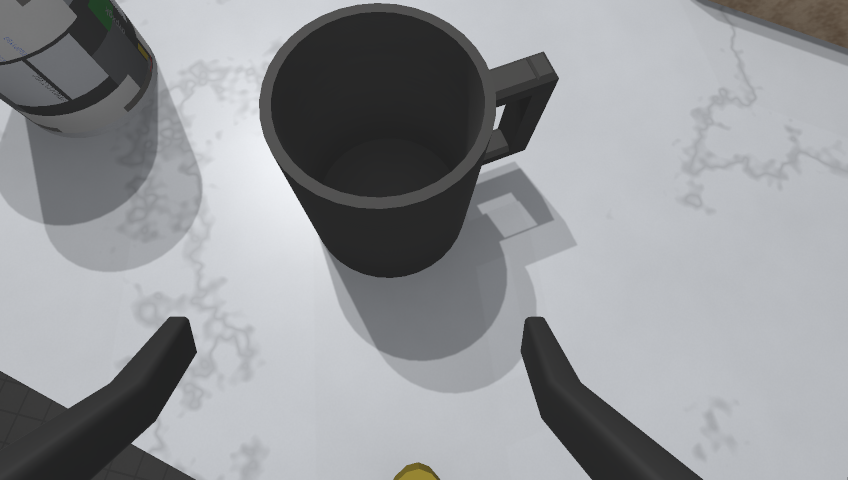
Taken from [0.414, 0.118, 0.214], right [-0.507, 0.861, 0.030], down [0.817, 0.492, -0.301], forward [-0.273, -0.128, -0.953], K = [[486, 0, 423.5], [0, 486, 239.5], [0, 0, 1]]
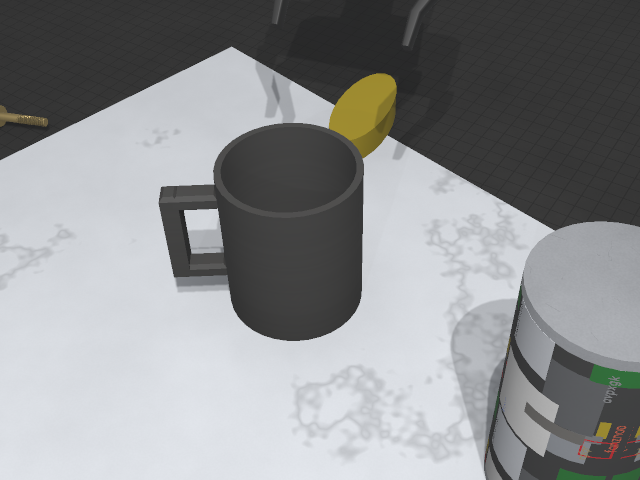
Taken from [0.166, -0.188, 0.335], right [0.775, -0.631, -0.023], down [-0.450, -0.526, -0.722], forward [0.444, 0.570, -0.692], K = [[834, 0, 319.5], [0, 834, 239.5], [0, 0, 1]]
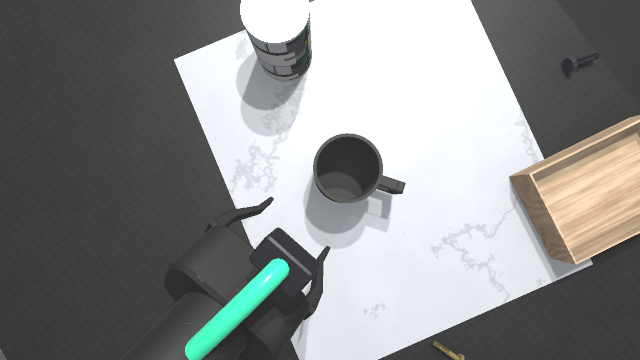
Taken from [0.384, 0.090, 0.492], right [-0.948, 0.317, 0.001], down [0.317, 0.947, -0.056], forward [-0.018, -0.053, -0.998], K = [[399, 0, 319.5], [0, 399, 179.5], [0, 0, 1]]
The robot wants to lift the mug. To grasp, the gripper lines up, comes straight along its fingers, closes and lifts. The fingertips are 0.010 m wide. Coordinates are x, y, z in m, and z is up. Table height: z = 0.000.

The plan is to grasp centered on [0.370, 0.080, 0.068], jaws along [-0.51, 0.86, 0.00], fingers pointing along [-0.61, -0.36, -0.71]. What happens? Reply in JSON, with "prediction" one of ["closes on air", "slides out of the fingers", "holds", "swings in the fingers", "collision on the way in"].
{"prediction": "slides out of the fingers"}
